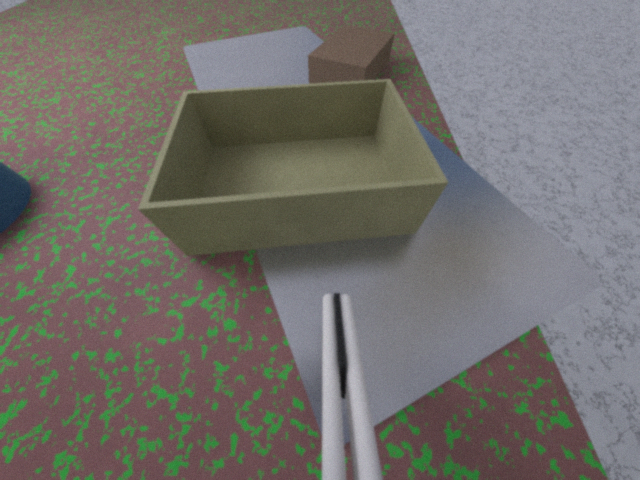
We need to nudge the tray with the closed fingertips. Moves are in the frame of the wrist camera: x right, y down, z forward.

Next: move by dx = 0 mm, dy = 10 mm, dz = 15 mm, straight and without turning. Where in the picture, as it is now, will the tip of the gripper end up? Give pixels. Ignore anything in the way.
(334, 315)

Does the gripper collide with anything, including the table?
No.
